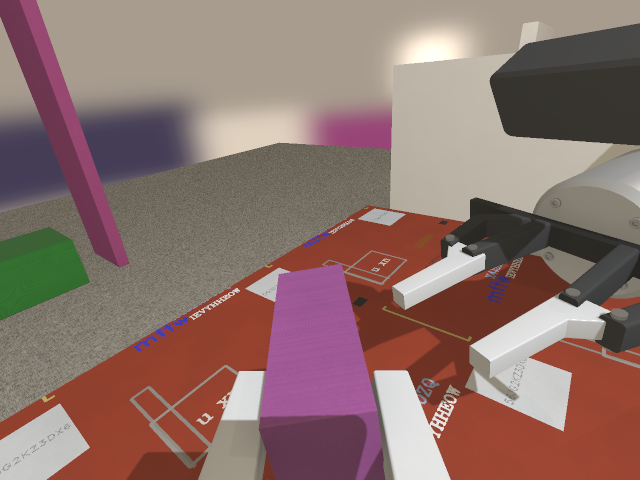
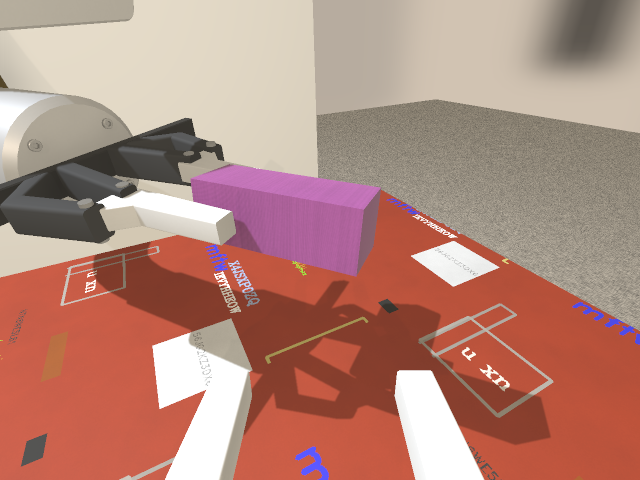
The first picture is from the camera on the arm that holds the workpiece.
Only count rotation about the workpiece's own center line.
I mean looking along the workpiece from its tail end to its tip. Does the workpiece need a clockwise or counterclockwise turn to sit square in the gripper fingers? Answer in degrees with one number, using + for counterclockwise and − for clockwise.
-8.6

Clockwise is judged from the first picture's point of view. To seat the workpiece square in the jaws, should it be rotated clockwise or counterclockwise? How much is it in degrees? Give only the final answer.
8.6° clockwise

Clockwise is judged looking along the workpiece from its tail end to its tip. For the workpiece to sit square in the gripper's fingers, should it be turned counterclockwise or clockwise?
Clockwise

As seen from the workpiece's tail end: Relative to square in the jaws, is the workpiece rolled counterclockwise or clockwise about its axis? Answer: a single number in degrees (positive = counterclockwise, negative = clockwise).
8.6
